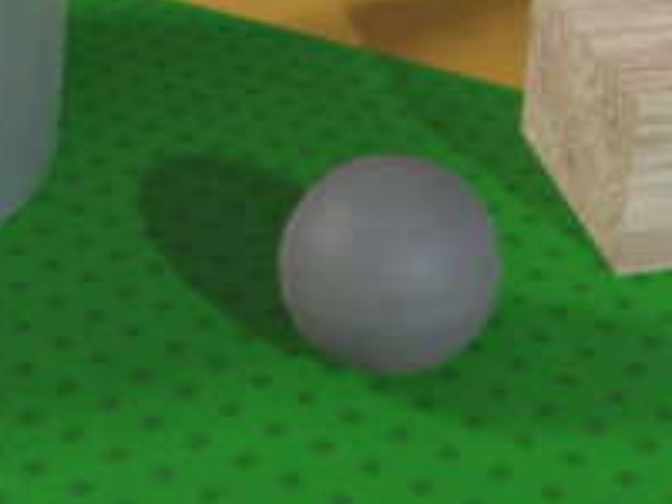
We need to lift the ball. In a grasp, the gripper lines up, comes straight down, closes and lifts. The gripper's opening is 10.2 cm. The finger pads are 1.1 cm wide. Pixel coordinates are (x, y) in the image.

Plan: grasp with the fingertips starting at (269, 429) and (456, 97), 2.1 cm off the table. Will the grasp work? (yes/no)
yes
